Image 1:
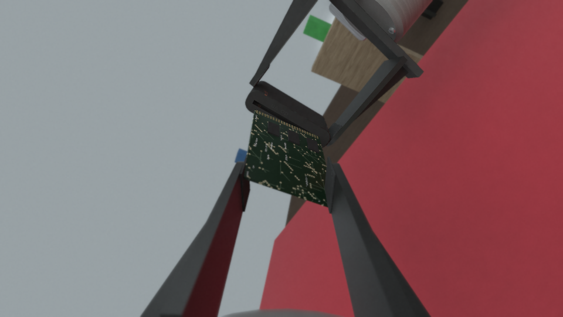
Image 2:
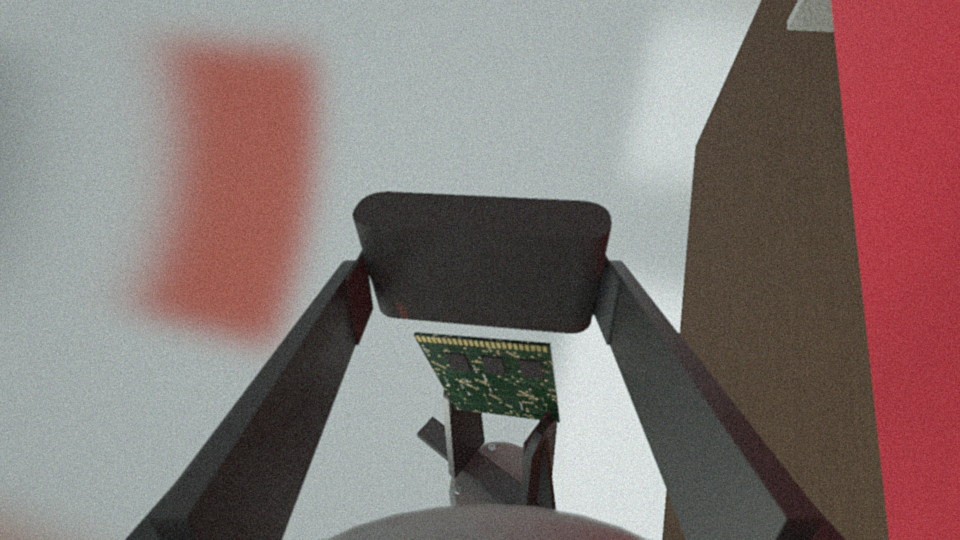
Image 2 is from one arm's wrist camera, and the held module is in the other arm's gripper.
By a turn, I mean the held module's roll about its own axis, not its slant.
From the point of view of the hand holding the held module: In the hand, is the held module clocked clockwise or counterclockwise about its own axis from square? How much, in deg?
clockwise, 26°

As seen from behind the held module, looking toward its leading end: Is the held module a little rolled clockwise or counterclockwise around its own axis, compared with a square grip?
clockwise

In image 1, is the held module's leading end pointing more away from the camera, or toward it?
away

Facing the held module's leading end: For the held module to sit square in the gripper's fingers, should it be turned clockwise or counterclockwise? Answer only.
clockwise
